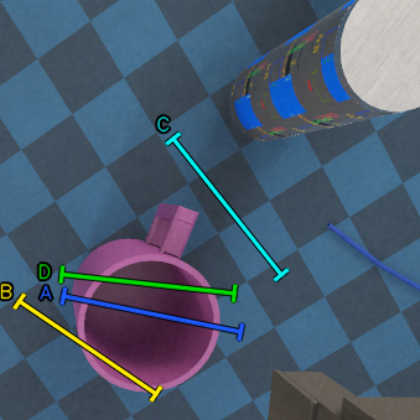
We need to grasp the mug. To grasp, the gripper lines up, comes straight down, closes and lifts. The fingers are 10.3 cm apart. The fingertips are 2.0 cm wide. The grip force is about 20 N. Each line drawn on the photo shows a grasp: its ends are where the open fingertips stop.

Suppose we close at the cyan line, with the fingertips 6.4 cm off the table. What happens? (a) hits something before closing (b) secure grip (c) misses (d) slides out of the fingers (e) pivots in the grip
c
